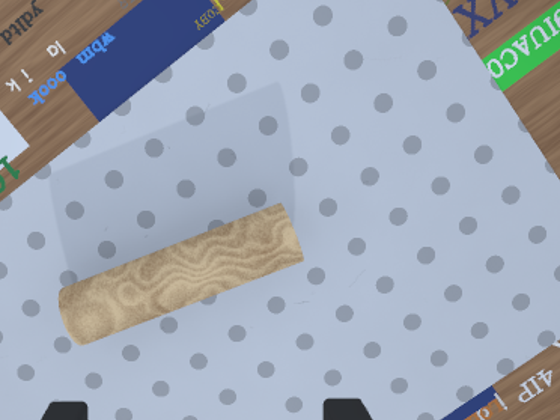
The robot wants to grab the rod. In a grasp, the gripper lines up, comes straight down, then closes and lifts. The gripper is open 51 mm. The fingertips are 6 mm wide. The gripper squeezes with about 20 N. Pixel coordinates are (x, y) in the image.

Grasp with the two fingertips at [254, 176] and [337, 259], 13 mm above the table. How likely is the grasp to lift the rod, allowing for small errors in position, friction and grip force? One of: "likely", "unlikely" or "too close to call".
unlikely
